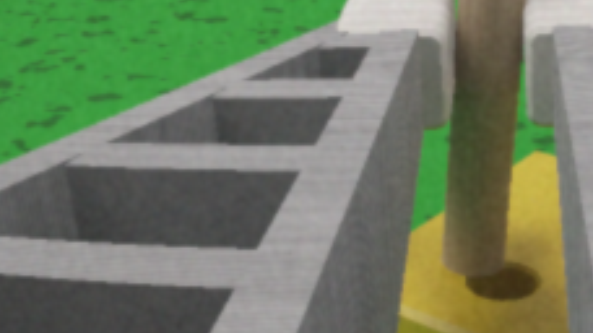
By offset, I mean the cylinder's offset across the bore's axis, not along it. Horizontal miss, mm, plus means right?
-3.0 mm
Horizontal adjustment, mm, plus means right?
3.0 mm
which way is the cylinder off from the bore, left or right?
left
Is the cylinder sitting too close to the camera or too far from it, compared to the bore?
Too far
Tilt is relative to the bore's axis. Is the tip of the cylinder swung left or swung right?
It's swung left.
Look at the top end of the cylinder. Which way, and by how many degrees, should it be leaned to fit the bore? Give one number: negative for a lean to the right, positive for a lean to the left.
+4°
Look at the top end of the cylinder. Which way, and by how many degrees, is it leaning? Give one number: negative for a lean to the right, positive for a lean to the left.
-4°
